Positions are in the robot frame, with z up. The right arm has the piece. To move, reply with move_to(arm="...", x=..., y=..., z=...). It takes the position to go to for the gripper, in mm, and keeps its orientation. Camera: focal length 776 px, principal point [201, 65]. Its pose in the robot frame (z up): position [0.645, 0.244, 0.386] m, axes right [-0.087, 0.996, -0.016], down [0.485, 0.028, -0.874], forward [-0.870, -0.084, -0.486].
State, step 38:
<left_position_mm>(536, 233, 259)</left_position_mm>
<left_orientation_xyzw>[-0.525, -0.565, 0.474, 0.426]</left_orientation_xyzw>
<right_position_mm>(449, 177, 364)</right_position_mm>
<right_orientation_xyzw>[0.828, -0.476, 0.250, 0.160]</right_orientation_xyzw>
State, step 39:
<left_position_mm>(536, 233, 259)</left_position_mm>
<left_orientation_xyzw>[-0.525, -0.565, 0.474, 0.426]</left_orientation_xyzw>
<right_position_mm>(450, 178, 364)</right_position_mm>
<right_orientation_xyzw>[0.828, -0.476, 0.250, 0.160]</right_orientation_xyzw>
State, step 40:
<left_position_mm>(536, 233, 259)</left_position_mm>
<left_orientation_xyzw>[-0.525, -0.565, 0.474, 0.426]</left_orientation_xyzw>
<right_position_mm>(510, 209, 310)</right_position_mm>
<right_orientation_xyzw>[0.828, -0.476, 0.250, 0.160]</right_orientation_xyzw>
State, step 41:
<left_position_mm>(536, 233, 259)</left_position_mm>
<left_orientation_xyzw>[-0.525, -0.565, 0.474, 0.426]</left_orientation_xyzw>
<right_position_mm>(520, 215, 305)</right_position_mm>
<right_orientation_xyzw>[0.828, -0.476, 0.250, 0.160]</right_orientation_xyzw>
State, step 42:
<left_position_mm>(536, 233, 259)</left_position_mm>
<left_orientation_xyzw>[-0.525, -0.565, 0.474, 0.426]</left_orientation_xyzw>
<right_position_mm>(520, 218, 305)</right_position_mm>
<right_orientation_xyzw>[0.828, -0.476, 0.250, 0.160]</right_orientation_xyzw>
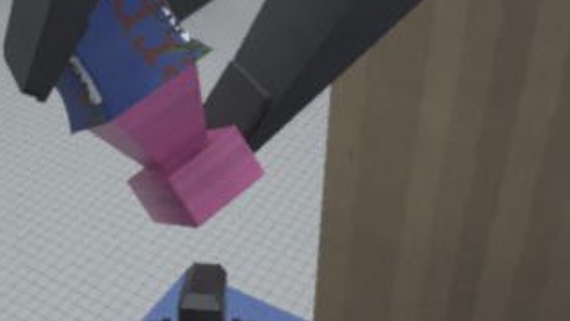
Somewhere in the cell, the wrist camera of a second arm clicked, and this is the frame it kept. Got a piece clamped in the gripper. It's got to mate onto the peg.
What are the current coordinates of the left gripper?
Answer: (536, 233, 259)
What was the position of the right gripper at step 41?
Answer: (520, 215, 305)
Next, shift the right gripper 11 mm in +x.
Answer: move_to(arm="right", x=531, y=218, z=305)
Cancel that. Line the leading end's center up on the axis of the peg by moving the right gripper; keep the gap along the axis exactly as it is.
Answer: move_to(arm="right", x=528, y=218, z=308)
